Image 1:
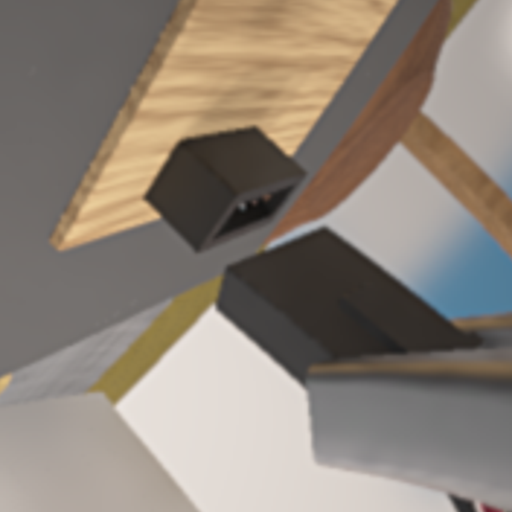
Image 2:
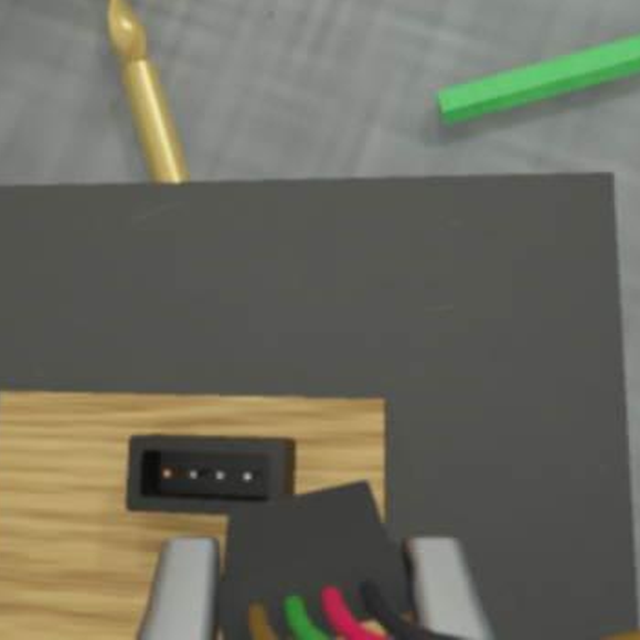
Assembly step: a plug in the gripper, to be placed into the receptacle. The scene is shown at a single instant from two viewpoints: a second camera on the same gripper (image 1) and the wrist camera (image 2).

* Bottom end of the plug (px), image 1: (272, 264)
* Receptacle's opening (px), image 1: (256, 210)
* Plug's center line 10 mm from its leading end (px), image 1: (331, 312)
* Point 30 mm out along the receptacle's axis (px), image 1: (399, 363)
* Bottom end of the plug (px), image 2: (303, 516)
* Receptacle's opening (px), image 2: (204, 475)
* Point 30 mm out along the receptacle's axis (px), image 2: (142, 490)
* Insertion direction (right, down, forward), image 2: [0.19, 0.21, 0.96]
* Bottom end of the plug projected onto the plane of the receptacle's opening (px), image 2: (313, 509)
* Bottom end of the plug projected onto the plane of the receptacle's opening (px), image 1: (216, 208)
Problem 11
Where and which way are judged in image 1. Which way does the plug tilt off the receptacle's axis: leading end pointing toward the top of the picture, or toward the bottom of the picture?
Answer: Down
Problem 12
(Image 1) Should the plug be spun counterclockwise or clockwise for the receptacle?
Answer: Clockwise
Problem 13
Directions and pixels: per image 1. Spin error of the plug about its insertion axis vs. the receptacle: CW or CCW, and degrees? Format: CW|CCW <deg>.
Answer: CCW 12.4
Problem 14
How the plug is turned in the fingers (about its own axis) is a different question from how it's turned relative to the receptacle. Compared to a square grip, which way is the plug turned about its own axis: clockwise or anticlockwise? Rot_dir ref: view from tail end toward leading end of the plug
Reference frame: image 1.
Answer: Anticlockwise
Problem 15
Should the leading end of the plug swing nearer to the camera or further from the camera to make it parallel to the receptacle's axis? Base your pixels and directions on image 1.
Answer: Nearer
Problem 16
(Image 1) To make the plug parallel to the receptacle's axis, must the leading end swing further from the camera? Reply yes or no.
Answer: No
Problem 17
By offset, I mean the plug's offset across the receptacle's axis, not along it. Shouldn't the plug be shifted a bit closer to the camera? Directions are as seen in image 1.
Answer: No
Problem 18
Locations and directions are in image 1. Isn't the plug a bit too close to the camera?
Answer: Yes
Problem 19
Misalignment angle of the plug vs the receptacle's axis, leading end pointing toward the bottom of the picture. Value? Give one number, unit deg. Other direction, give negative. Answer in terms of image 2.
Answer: -14.5
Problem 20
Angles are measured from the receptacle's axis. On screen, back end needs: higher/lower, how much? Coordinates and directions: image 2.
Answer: Higher, 14.5°
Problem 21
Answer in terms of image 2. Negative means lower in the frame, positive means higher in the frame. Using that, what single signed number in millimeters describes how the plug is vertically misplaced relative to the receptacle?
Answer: -4.7 mm
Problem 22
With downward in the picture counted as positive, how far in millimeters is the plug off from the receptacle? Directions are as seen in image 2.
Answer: +4.7 mm
